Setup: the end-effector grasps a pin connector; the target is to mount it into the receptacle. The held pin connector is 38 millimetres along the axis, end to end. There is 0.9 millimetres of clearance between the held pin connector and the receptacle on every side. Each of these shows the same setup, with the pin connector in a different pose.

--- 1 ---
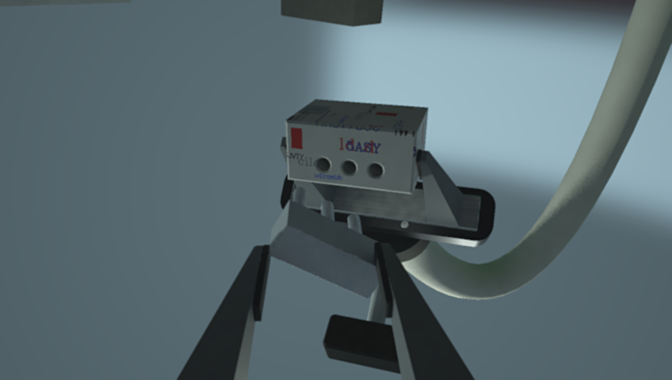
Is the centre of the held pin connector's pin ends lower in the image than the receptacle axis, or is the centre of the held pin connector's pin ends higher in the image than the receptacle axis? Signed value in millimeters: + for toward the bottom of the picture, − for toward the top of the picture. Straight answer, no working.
4
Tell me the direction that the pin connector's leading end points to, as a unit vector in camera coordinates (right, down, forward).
[-0.04, -0.45, 0.89]

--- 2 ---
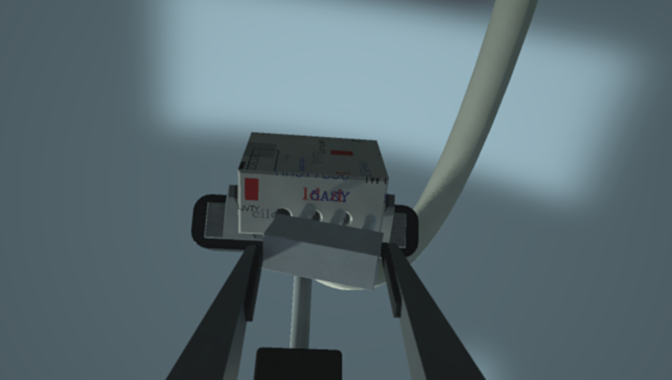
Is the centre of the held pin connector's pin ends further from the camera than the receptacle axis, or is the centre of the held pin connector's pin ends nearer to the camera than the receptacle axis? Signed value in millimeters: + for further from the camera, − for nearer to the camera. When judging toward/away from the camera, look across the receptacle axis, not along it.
-4
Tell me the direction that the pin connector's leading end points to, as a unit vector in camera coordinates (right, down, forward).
[0.19, -0.35, 0.92]

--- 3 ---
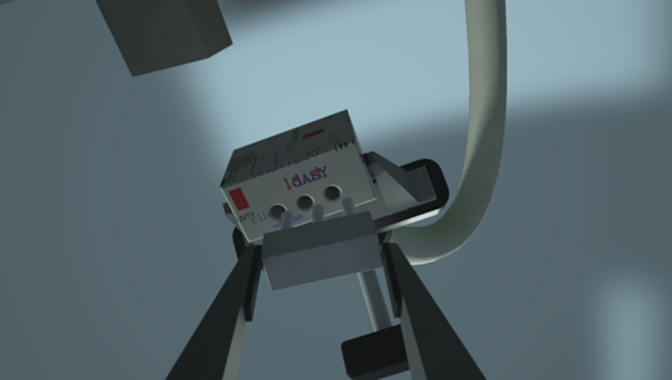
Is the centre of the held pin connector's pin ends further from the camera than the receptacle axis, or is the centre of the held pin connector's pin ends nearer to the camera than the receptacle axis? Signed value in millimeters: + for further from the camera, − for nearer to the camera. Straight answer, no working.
-3
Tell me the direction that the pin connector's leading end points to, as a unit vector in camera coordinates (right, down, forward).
[-0.08, -0.41, 0.91]

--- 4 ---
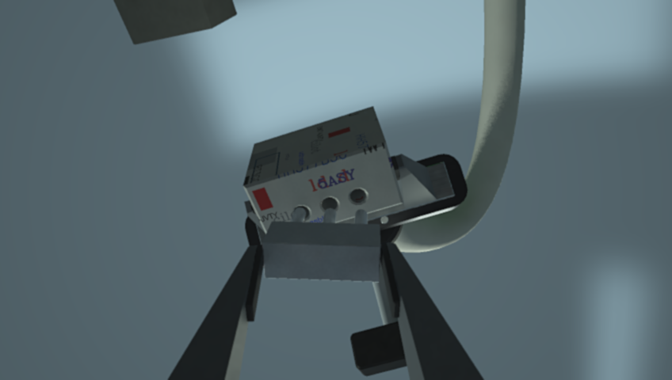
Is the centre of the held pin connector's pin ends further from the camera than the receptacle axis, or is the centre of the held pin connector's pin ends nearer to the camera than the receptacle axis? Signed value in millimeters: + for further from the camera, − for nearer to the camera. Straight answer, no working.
0
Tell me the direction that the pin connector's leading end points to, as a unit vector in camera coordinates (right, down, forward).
[0.07, -0.36, 0.93]

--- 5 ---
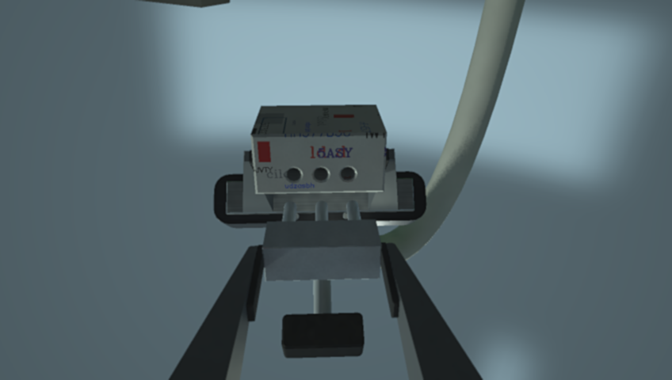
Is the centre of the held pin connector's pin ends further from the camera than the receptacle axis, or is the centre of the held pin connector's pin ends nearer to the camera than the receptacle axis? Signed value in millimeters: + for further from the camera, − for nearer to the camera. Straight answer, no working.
0
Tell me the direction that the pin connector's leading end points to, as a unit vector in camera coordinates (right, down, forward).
[-0.04, -0.45, 0.89]

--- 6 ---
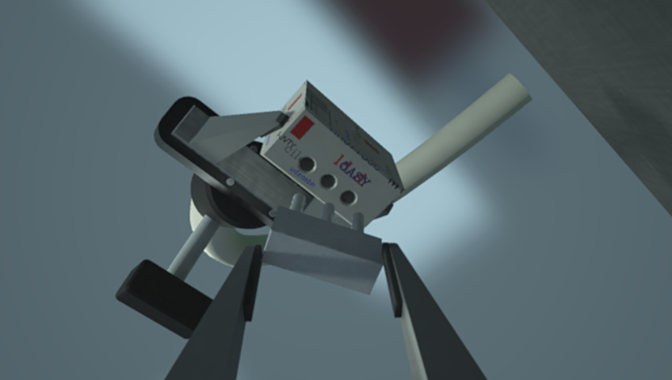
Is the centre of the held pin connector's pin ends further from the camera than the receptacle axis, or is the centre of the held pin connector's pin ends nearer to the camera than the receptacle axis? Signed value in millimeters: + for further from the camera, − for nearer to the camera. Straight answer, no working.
0
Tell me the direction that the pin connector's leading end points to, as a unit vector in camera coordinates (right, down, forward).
[0.05, -0.43, 0.90]

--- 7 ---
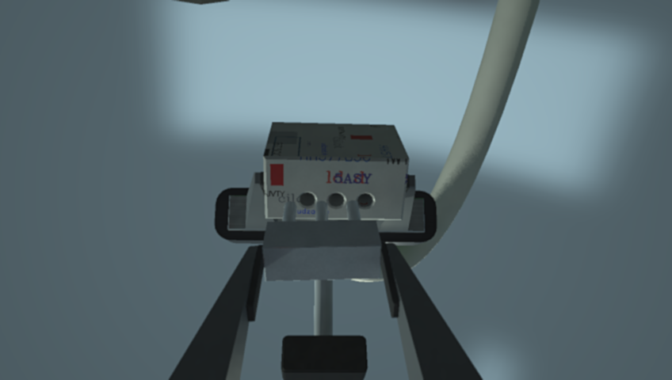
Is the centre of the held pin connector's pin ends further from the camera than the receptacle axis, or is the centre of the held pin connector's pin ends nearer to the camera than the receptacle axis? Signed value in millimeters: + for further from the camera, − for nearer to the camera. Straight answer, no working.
-4
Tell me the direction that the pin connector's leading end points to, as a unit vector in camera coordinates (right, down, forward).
[-0.04, -0.45, 0.89]

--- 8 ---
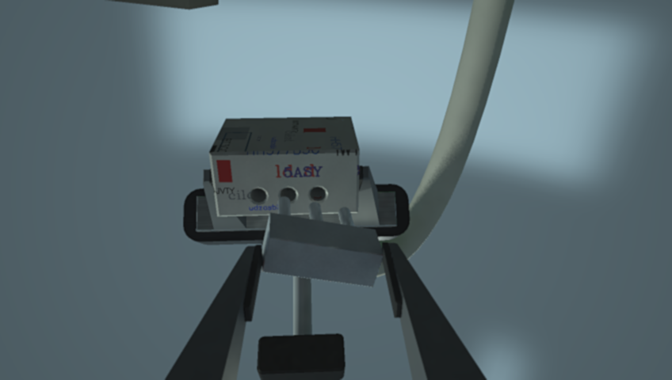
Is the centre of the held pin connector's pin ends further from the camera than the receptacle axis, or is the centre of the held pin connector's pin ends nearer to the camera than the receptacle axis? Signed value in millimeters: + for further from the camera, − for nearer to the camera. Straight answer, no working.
0
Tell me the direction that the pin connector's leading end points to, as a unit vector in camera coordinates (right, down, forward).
[-0.11, -0.44, 0.89]
